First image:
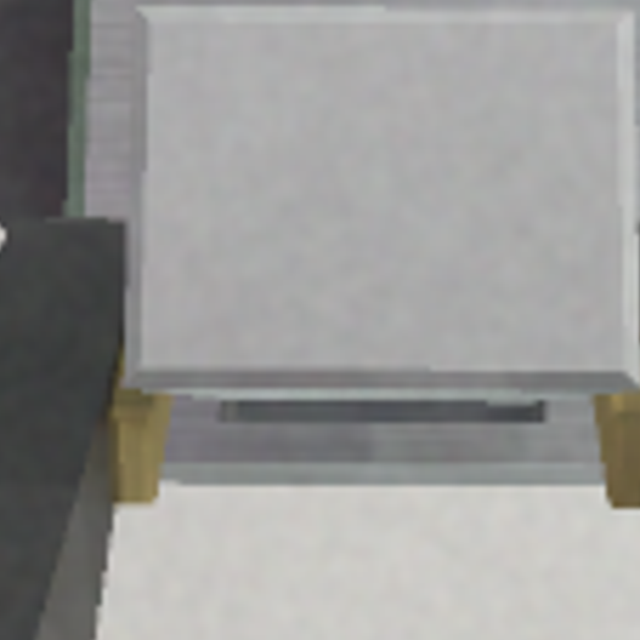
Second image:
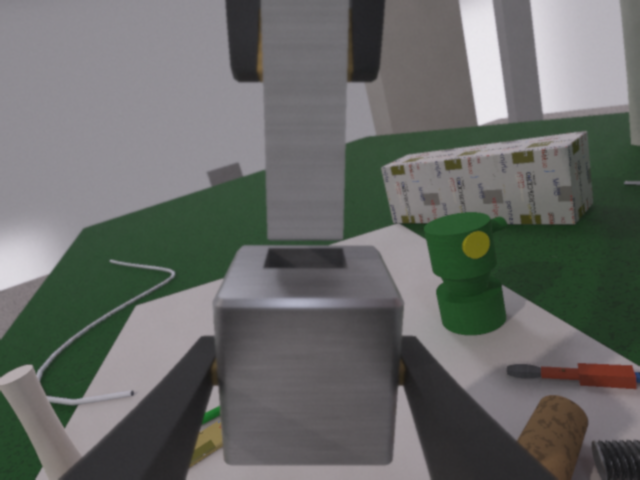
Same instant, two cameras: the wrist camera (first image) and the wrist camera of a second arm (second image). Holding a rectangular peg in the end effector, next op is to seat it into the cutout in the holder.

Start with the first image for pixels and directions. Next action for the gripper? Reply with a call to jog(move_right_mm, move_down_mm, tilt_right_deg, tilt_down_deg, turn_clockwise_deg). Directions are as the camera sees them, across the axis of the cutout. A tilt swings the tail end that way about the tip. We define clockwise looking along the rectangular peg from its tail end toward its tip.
jog(0.0, 0.0, 0, 0, 0)
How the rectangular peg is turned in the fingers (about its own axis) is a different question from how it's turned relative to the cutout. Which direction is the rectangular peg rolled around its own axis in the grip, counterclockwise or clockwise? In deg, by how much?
0°
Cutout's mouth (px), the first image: [382, 293]
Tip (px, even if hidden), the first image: [382, 287]
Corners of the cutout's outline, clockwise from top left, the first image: [224, 166], [541, 167], [545, 423], [219, 421]
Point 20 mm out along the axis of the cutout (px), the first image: [382, 275]
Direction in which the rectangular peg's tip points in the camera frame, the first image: [0.01, 0.28, 0.96]
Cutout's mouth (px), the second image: [305, 257]
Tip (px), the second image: [305, 233]
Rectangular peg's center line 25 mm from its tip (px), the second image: [305, 131]
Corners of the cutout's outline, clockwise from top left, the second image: [268, 248], [342, 248], [347, 268], [262, 268]
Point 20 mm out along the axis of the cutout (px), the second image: [305, 179]
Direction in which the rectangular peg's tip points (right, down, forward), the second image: [0.00, 0.96, 0.29]
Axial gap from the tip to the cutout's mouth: 6 mm
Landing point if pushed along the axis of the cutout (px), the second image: [305, 257]
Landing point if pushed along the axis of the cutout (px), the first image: [382, 293]
